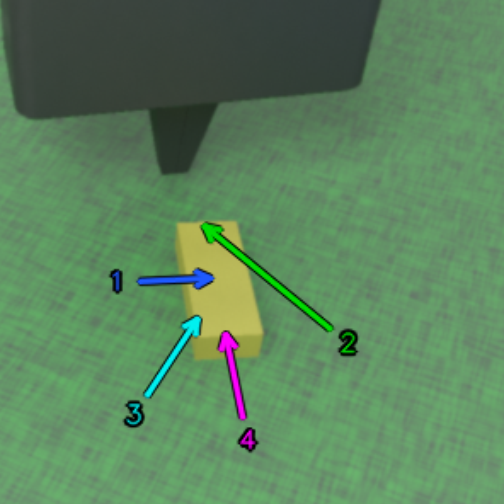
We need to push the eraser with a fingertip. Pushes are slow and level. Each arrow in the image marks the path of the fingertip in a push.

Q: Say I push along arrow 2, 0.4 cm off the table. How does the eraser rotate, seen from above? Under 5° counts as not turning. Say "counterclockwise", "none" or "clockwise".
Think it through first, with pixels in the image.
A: The push goes from (330, 328) to (205, 226).
In the image, it goes mostly left.
The center of mass is at (216, 287). Projected to the push's height, it's at (215, 291).
The push's line passes above the center of mass.
Pushing left, above the center of mass, turns it counterclockwise.
Answer: counterclockwise
